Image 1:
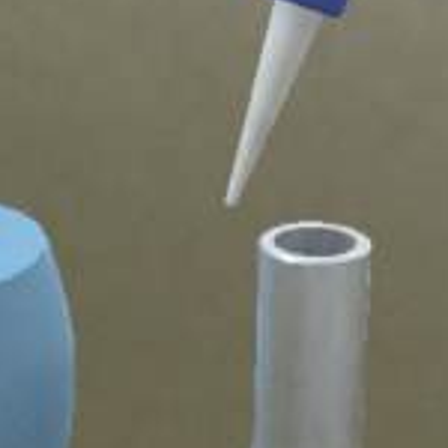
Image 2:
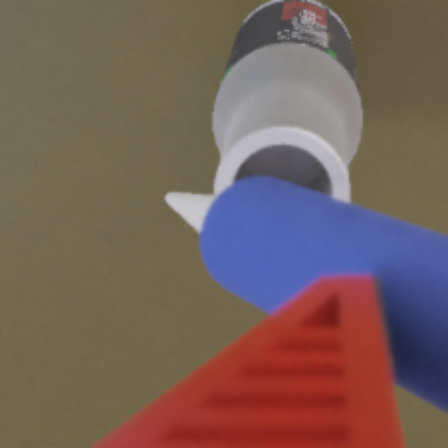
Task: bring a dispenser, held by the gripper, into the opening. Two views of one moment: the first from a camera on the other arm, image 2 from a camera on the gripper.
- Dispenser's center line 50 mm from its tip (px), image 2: (290, 251)
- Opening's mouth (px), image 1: (315, 241)
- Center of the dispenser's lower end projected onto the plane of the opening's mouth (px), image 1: (229, 246)
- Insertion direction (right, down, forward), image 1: [0.00, 0.93, 0.36]
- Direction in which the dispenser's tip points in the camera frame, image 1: [-0.33, 0.93, 0.17]
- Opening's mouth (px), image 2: (281, 194)
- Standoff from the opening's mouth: 8.1 mm
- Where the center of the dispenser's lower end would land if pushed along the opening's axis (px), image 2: (176, 185)
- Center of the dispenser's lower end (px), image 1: (230, 204)
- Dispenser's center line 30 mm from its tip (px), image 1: (286, 44)
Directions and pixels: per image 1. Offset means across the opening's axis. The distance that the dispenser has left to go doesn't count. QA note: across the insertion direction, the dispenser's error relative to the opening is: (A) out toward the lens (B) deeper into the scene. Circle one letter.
A
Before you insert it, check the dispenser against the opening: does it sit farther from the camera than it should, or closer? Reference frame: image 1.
Closer
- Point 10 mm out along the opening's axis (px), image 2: (280, 210)
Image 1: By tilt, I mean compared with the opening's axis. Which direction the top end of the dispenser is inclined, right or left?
It is inclined to the right.
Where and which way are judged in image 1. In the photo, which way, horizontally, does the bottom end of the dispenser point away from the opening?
Left
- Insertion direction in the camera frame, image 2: [0.00, -0.13, 0.99]
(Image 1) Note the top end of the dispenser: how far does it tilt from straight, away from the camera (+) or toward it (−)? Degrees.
12°
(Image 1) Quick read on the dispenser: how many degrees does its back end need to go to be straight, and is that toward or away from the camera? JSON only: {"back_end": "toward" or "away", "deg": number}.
{"back_end": "toward", "deg": 12}
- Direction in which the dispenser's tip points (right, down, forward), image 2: [-0.36, -0.03, 0.93]
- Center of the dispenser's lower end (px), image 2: (171, 198)
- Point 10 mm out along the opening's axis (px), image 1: (317, 189)
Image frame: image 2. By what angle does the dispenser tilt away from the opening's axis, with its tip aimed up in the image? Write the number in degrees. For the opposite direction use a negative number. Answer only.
-5
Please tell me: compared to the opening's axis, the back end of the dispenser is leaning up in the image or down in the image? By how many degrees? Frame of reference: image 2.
Up, 5°
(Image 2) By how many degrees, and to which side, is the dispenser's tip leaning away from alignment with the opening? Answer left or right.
21 degrees, left
